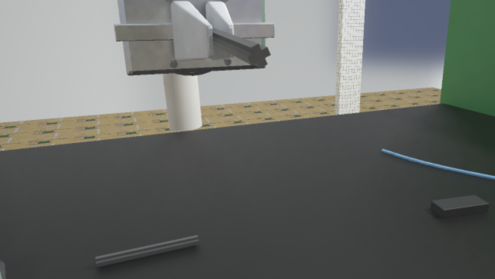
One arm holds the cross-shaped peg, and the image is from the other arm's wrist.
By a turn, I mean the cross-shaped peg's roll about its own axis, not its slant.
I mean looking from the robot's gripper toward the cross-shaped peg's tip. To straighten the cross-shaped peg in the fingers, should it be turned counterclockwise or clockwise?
Counterclockwise
